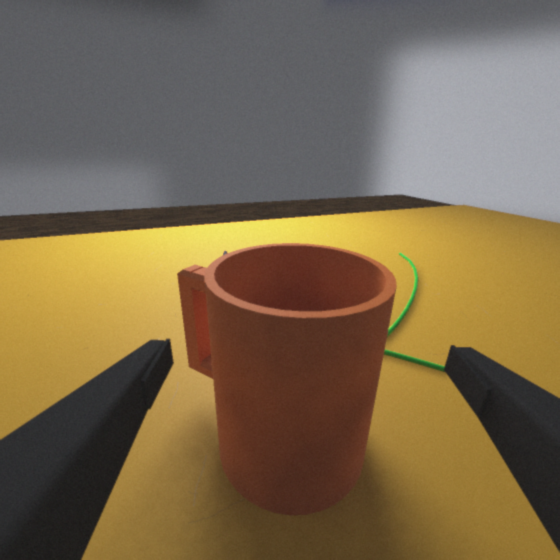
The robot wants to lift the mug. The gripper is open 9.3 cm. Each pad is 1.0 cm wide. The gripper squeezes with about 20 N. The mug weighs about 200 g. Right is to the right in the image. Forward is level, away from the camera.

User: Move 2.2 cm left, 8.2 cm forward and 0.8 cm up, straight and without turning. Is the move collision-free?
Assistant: No

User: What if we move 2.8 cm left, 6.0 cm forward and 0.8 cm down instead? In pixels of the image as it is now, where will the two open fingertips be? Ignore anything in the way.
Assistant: (158, 291) and (334, 295)

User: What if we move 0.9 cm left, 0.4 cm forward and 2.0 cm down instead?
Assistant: (158, 386) and (404, 392)

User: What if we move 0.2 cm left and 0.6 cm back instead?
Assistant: (161, 362) and (451, 369)
